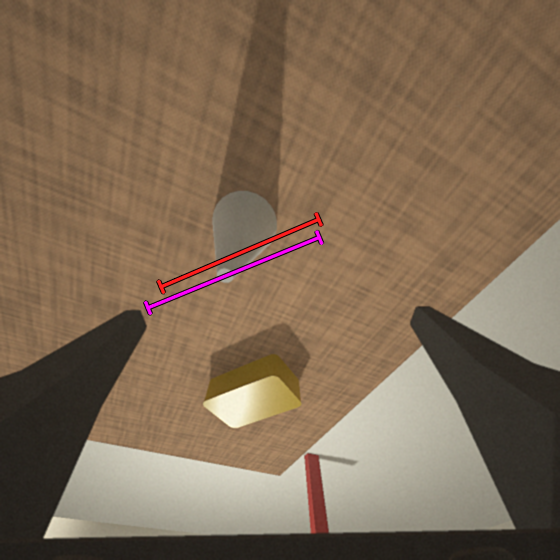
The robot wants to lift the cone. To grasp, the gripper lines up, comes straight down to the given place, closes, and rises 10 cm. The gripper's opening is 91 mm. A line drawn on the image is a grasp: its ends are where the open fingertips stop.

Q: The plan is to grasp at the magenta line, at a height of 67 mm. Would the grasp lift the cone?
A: Yes
